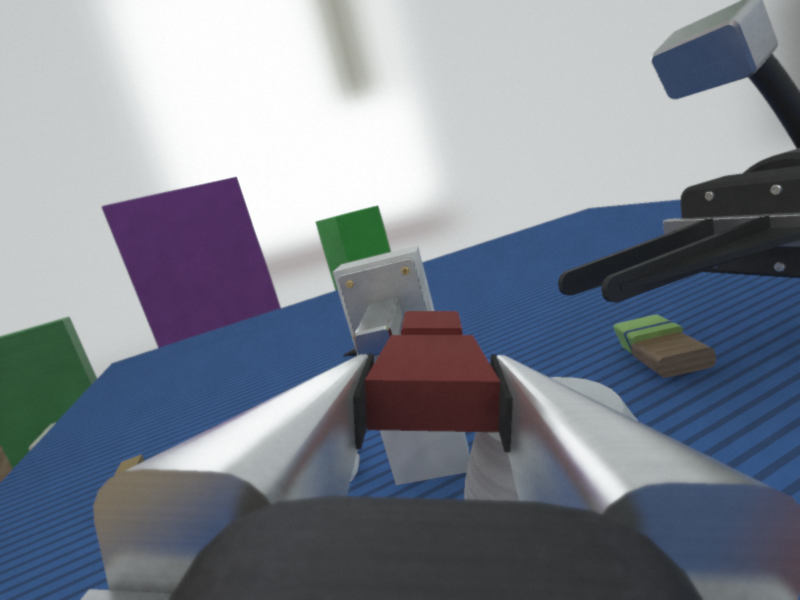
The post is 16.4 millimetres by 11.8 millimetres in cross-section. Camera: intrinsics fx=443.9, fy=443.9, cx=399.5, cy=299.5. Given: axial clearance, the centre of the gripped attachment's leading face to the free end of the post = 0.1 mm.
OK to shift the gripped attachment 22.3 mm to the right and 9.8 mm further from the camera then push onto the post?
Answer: Not yet. That move goes the wrong way. Turn the gripped attachment 13° anticlockwise, as seen from its tail end. Move the gripped attachment 22.3 mm to the left and 9.8 mm further from the camera. Then guide it straight on.

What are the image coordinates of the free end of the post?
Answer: [373, 343]

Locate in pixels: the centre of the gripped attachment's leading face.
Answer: [431, 331]

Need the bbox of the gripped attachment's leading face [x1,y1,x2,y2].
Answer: [404, 310, 458, 351]

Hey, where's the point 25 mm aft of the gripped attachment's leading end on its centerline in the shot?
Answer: [431, 353]

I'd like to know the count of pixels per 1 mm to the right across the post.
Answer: 2.4

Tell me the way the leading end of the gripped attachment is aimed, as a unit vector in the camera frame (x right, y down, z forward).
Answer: [0.07, -0.25, 0.97]

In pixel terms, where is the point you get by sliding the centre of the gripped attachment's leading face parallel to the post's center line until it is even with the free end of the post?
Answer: [431, 331]

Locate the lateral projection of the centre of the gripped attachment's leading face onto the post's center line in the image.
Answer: [373, 343]

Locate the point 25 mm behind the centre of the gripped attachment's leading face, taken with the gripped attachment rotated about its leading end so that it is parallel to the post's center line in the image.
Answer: [431, 353]
